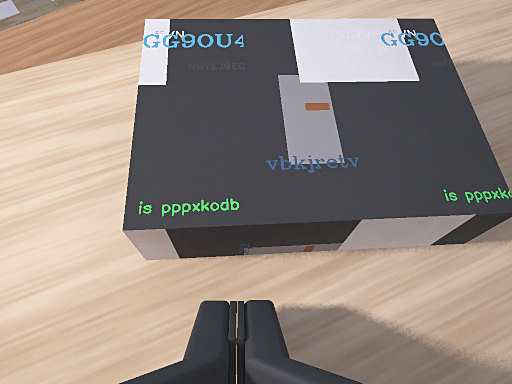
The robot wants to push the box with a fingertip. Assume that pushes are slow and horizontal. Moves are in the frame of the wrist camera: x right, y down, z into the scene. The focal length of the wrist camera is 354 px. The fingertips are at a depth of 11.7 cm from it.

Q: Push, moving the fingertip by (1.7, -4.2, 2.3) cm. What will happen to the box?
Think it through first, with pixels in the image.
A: The push goes from (236, 322) to (282, 193).
In the image, it goes mostly up.
The center of mass is at (301, 129). Projected to the push's height, it's at (299, 137).
The push's line passes through the center of mass.
Pushing up, through the center of mass, slides it with almost no turn.
Answer: It slides along with almost no turn.

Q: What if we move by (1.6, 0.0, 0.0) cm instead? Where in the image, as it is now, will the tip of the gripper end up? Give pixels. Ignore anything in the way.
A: (284, 322)
